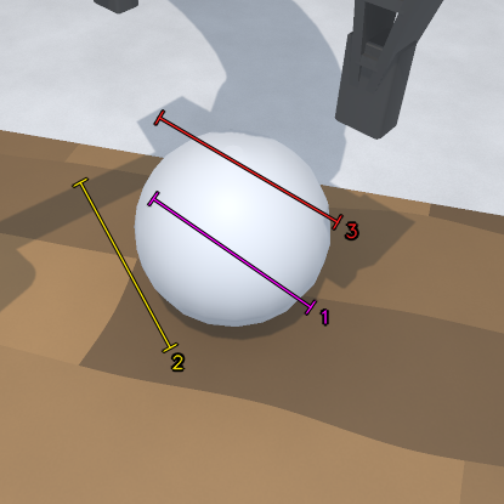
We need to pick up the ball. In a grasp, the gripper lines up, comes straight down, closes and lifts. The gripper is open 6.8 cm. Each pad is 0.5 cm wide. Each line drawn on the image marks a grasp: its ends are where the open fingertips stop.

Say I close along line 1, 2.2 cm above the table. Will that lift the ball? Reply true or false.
true
